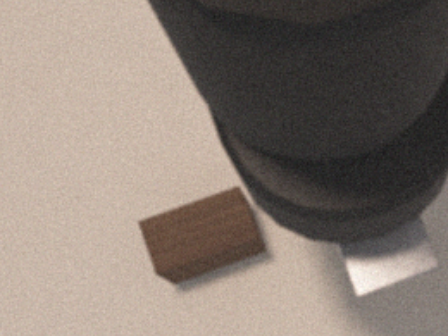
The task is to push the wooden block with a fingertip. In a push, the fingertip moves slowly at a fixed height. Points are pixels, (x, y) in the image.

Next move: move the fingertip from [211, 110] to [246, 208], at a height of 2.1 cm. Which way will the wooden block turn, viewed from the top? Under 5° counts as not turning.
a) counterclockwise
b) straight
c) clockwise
c
